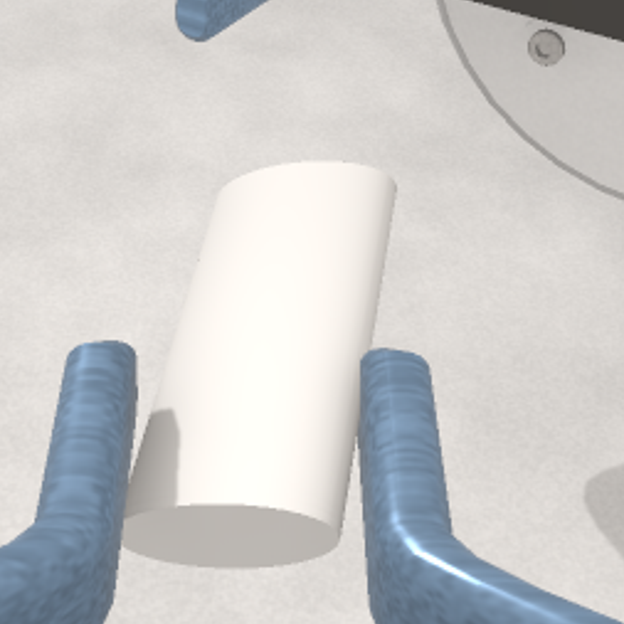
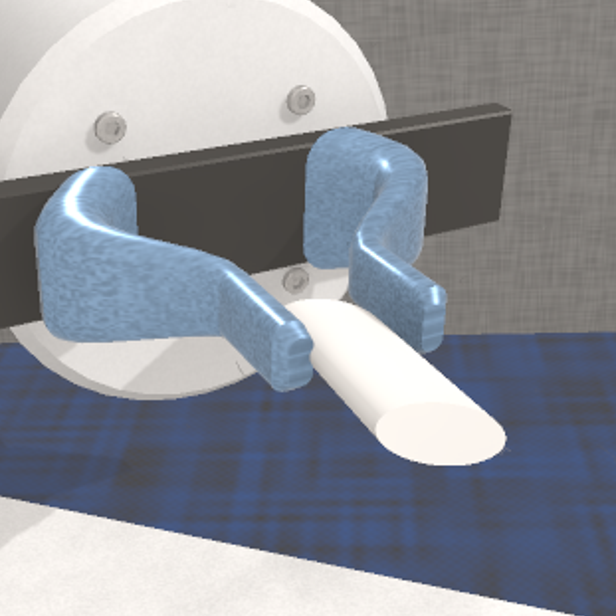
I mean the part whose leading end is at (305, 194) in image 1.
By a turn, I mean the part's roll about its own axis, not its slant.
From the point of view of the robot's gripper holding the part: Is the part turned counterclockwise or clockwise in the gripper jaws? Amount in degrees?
Counterclockwise, 20°
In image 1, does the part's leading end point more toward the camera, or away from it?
Away
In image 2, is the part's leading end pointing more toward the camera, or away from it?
Toward
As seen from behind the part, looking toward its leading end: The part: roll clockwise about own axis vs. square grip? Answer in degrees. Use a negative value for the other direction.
-20
